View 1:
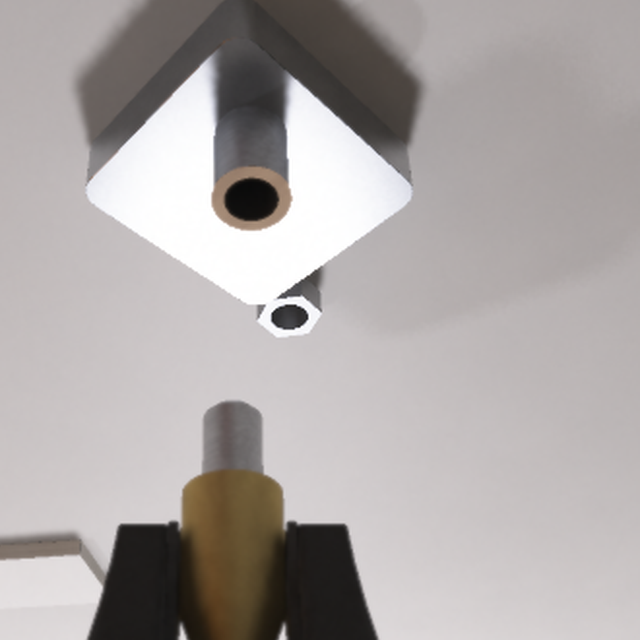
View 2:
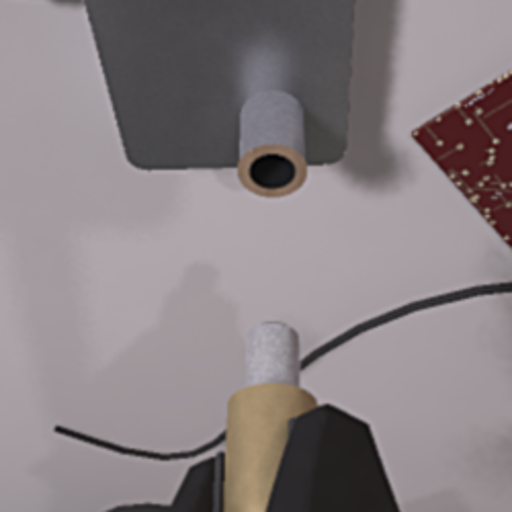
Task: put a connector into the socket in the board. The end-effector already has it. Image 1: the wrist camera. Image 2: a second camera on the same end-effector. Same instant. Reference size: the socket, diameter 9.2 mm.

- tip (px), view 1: (232, 412)
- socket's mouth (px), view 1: (251, 200)
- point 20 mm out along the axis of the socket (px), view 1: (252, 292)
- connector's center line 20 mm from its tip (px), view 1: (232, 533)
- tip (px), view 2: (272, 332)
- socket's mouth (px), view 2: (272, 171)
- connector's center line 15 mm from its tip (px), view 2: (272, 412)
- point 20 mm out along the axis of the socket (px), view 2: (272, 252)
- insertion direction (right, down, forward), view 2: [0.00, -0.89, 0.46]
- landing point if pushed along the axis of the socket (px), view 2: (272, 154)
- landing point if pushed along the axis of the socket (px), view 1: (232, 213)
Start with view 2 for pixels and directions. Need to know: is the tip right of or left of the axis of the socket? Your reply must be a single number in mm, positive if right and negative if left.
0.1
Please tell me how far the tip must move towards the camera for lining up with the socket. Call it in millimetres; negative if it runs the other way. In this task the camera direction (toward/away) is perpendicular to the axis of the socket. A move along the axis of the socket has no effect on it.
-4.3
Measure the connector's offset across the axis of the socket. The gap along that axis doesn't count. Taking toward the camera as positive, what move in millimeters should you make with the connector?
-4.3 mm
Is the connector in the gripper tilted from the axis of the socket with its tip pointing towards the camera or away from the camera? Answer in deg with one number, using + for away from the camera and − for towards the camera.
0.0
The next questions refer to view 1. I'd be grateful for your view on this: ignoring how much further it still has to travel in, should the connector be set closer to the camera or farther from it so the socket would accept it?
closer
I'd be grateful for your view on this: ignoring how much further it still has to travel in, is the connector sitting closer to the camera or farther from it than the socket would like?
farther
